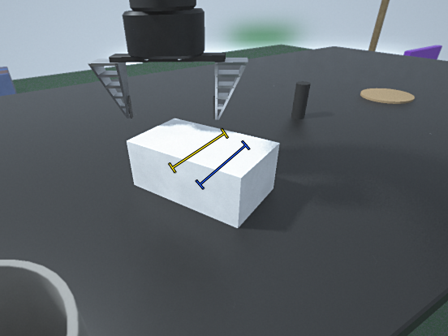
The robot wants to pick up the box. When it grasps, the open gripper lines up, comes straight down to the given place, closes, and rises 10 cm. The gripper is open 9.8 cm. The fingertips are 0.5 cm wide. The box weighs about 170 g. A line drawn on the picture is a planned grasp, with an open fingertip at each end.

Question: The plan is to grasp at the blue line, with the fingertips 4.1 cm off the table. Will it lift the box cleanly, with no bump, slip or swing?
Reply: Yes
